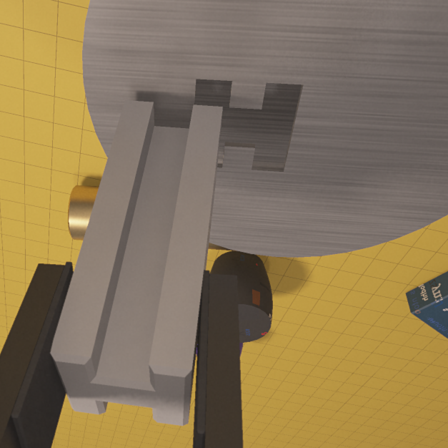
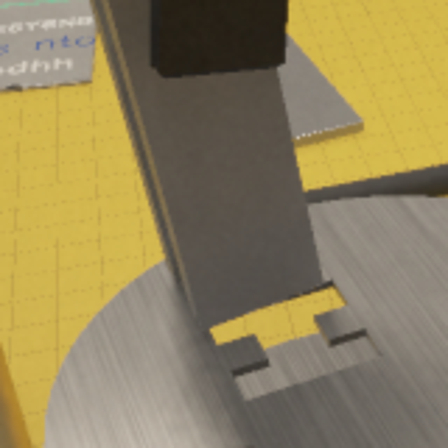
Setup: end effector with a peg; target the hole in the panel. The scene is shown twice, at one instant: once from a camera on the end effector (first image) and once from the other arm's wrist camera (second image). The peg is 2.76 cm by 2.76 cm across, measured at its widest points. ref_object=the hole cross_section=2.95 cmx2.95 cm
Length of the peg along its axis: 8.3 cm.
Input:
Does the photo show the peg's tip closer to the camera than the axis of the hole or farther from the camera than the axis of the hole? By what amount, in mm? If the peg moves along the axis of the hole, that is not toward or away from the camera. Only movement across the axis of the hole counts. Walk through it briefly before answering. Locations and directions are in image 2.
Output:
Image 2: tip at (245, 278), hole at (291, 336)
Image 1: tip at (173, 140), hole at (242, 128)
Let g be the gap along the axis, d the offset away from image 2's camera, and s the offset to the right in image 2
s ≈ -8.5 mm
In image 2 it looks 14.0 mm out along the axis: 0.78 g + 0.63 d + 0.01 s = 14.0
In image 1 it looks -20.5 mm across the axis (right is positive): -0.93 d + 0.37 s = -20.5
Solving: g = 3.0 mm, d = 18.7 mm
Answer: 18.7 mm farther
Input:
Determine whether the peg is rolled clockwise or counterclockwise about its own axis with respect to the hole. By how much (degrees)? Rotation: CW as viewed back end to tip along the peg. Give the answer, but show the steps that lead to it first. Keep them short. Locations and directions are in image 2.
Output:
Across its tip, its midline runs from (190, 299) to (298, 258)
Matched to the hole, that would run from (189, 299) to (298, 259)
So it's rolled about 1° counterclockwise
Answer: 1 deg counterclockwise
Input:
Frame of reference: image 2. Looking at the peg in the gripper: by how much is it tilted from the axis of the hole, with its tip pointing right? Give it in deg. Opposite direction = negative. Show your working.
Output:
Tip at (245, 278)
30 mm back along its center line: (216, 165)
If it were straight, that would be at (230, 164)
The difference has a component of 14.6 px left
At about 4.86 px/mm, that's 14.6 / 4.86 = 3.0 mm
Its back end leans asin(3.0 / 30) = 6° that way, so its tip points right
Answer: 6
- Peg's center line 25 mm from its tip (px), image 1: (162, 199)
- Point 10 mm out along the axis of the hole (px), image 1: (242, 148)
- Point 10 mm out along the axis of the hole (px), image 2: (287, 299)
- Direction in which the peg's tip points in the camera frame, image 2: [0.10, 0.86, 0.50]
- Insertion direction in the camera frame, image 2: [0.00, 0.87, 0.50]
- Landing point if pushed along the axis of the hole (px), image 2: (246, 289)
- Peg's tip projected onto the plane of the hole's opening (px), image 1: (174, 134)
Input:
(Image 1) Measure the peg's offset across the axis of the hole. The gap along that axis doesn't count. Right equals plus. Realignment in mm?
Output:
20.3 mm
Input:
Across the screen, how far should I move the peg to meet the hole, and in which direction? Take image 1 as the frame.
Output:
20.3 mm to the right
